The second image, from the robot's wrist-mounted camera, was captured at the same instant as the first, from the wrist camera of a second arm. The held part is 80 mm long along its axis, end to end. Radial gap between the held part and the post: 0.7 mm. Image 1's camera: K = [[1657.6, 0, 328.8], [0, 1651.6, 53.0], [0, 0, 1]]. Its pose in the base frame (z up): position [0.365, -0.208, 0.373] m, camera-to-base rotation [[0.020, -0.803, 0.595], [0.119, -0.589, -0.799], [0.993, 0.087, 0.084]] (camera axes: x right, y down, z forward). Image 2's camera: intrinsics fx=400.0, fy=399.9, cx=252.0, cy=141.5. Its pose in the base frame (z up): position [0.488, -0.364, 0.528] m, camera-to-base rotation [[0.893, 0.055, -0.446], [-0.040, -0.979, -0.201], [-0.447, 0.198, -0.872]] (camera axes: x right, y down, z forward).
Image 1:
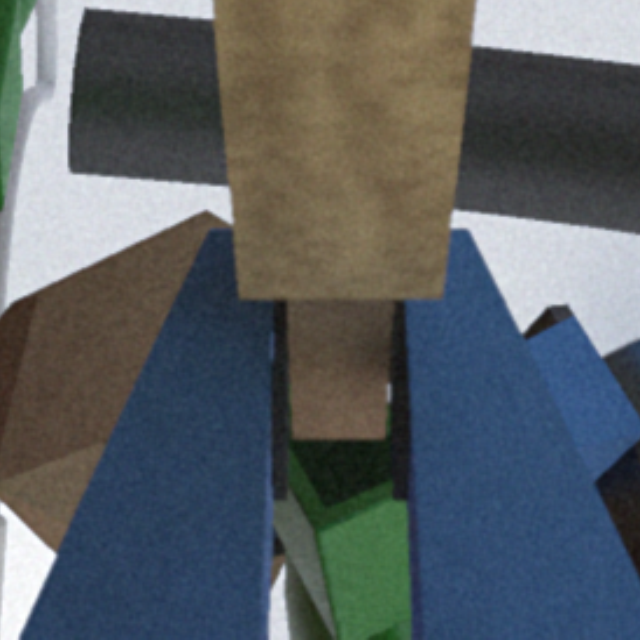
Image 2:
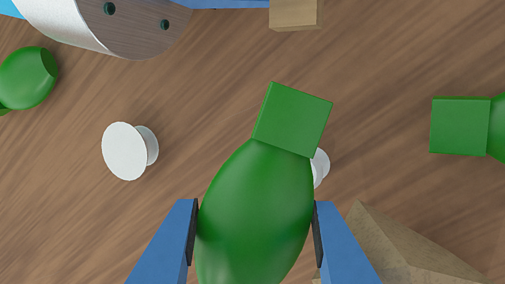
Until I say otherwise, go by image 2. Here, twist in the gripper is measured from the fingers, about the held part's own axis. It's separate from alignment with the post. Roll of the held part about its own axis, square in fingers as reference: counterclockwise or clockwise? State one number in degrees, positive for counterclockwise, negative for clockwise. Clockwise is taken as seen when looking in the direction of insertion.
0

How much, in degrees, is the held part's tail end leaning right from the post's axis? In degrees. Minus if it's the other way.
-18

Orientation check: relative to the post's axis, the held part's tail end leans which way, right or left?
Left

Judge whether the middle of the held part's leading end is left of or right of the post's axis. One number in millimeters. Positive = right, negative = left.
2

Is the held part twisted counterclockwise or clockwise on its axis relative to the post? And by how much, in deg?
25° clockwise
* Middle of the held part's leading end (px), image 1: [332, 430]
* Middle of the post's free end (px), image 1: [338, 355]
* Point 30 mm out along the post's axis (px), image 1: [337, 476]
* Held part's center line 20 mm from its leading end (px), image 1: [355, 545]
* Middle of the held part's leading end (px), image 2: [300, 92]
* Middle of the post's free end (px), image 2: [296, 28]
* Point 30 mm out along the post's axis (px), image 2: [294, 114]
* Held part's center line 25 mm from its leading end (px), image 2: [276, 157]
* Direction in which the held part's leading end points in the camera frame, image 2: [0.33, -0.94, -0.10]
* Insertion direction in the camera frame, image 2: [0.01, -1.00, -0.10]
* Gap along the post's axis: 22 mm
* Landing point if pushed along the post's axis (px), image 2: [302, 28]
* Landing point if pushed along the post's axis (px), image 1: [333, 337]
